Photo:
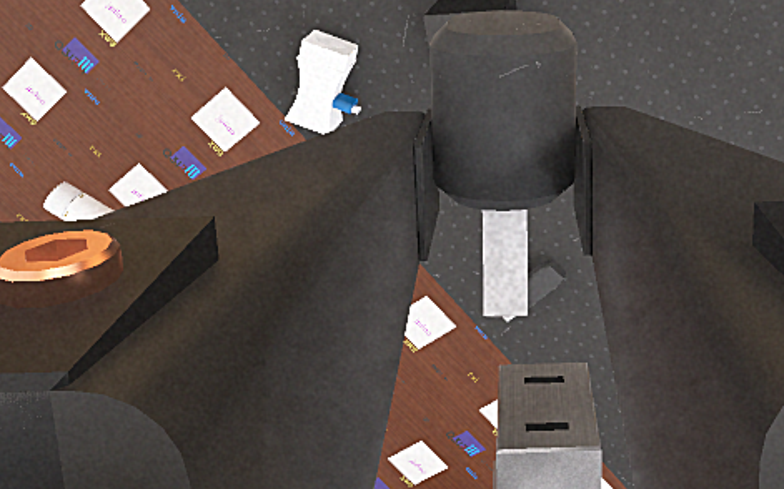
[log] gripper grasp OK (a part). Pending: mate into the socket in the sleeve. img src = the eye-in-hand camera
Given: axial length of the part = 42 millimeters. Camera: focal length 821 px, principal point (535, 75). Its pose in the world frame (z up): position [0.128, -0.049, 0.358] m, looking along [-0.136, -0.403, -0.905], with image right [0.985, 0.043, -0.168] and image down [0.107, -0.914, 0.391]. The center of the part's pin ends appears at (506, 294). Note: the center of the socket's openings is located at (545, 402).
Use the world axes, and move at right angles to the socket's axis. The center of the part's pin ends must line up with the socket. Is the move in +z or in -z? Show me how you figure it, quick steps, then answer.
Move right ≈ 5.9 mm, along [0.98, 0.06, -0.19]
Move away from the camera ≈ 3.3 mm, along [-0.18, -0.20, -0.96]
z: 5.9 × -0.19 + 3.3 × -0.96 = -4.3 mm
Answer: -z
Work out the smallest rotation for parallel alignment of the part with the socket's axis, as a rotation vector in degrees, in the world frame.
[0, 0, 1]
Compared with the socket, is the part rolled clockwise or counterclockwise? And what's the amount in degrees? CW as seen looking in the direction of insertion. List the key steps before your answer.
Across its tip, its midline runs from (485, 294) to (526, 294)
Matched to the socket, that would run from (485, 294) to (526, 294)
So it's rolled about 0°
Answer: 0°
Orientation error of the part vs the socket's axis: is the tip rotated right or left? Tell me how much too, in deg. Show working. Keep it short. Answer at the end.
Tip at (506, 294)
30 mm back along its center line: (504, 104)
If it were straight, that would be at (500, 104)
The difference has a component of 3.4 px right
At about 6.88 px/mm, that's 3.4 / 6.88 = 0.5 mm
Its tail end leans asin(0.5 / 30) = 1° that way, so its tip points left
Answer: Left, 1°
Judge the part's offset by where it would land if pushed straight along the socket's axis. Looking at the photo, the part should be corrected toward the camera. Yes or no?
No
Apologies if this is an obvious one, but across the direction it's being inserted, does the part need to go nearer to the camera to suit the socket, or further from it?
further
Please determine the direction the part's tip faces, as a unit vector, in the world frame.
[0.08, -0.98, 0.19]
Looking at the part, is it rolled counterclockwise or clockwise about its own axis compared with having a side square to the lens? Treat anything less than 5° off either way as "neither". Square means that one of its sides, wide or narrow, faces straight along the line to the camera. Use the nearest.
neither
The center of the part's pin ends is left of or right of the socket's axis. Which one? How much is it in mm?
Left, 5.9 mm
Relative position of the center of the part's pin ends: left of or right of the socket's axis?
Left
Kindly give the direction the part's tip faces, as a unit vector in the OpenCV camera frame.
[0.00, 0.98, 0.21]
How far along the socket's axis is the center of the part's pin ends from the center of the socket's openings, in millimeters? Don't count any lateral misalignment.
20.8 mm
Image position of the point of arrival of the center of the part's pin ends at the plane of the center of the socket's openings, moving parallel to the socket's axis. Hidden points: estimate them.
(509, 415)
